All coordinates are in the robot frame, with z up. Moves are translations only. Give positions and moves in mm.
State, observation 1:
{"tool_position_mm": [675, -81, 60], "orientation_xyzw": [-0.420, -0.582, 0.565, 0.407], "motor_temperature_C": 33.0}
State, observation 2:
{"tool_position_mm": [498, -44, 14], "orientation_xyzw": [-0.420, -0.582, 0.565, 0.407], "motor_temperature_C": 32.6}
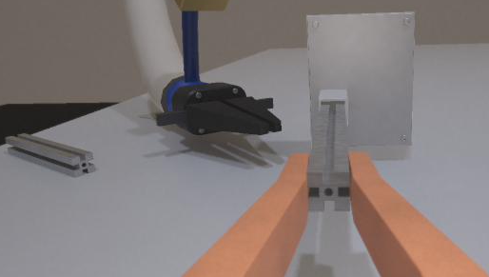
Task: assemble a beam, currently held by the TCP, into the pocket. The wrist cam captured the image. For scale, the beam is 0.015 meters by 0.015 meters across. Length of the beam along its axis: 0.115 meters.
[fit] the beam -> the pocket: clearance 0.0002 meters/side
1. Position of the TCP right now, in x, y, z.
[498, -44, 14]
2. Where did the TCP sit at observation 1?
[675, -81, 60]
